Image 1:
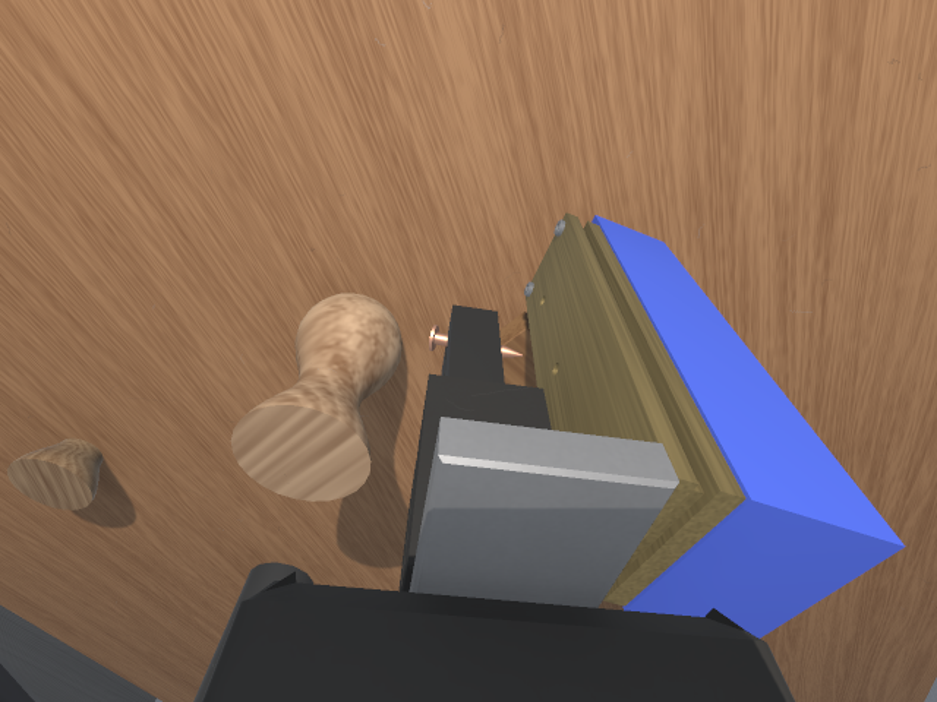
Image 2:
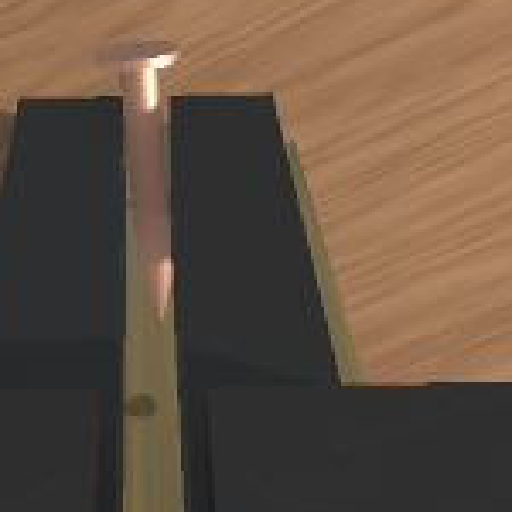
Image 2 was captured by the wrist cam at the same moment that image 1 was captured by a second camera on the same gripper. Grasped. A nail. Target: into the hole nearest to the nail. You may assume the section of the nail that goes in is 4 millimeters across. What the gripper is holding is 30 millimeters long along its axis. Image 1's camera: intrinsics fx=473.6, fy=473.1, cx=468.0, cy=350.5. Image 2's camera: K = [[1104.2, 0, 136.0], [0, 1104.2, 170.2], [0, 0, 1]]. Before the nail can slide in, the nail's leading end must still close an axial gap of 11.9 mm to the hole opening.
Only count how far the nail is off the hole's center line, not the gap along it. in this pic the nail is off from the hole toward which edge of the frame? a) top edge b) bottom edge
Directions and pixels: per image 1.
a

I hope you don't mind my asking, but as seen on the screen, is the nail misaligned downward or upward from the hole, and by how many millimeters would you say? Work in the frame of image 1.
Upward, 0.8 mm

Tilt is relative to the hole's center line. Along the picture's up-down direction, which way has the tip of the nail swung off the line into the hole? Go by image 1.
Upward

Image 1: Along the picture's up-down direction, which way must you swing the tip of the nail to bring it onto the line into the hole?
Downward

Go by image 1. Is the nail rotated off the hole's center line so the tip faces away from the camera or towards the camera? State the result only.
Towards
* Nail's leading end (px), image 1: (522, 355)
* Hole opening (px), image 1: (555, 369)
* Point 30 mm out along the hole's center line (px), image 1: (469, 340)
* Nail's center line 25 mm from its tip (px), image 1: (447, 340)
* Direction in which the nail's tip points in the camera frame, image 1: [0.97, 0.20, -0.12]
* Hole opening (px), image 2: (137, 404)
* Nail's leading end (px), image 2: (160, 318)
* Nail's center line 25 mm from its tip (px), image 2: (141, 97)
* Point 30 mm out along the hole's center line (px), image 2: (188, 177)
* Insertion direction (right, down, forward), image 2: [-0.17, 0.86, 0.47]
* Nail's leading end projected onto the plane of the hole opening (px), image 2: (141, 402)
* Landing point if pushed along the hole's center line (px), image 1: (556, 366)

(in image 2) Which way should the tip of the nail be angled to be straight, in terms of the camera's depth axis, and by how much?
Away from the camera, 8°

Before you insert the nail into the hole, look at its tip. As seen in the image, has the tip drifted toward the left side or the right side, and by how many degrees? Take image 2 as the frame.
The right side, 16 degrees

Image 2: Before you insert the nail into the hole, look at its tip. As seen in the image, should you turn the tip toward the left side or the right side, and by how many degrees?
The left side, 16 degrees
